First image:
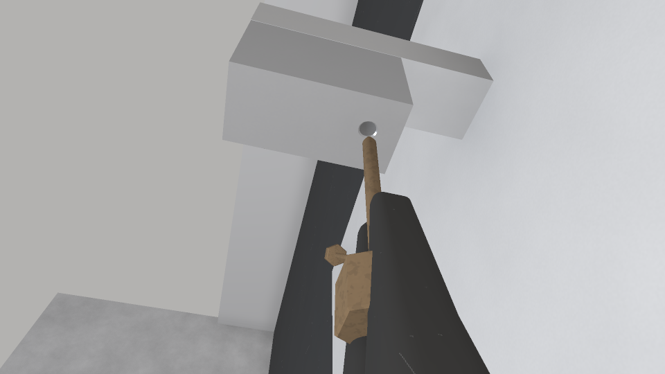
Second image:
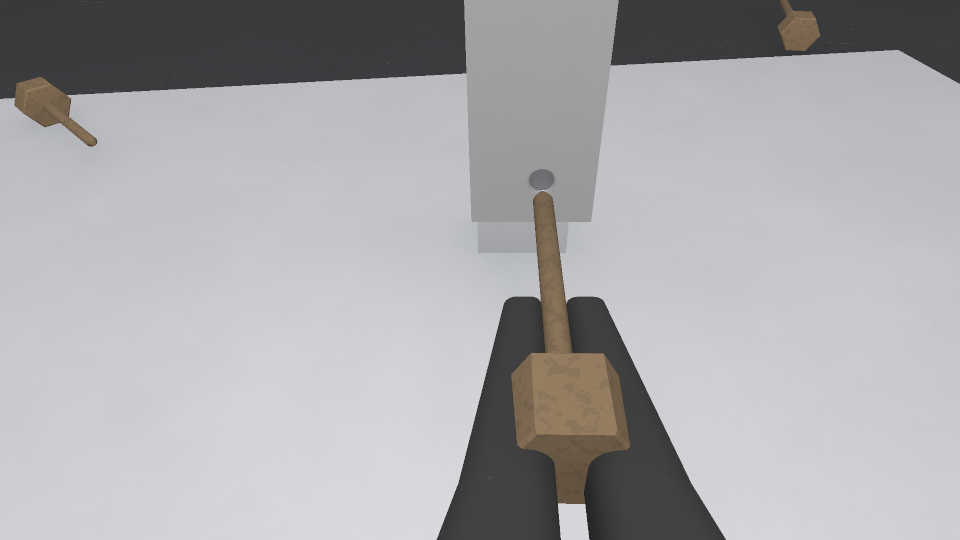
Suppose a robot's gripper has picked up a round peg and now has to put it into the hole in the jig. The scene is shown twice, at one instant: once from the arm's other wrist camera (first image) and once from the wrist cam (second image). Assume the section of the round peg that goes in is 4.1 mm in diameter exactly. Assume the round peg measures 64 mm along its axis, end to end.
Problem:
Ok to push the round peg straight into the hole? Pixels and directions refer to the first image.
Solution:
Yes. It's lined up and straight, so push it straight in.
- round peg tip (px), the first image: (368, 138)
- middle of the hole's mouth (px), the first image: (367, 129)
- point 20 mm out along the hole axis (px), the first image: (370, 168)
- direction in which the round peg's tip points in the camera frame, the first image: [0.02, -0.64, 0.77]
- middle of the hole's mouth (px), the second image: (541, 181)
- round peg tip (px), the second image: (542, 194)
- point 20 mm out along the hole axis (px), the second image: (547, 237)
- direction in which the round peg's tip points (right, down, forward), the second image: [0.02, -0.64, 0.77]
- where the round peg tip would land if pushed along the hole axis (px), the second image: (541, 182)
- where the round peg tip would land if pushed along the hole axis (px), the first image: (368, 130)
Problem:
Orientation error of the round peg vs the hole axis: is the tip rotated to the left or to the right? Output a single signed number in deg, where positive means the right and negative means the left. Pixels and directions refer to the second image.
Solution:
0
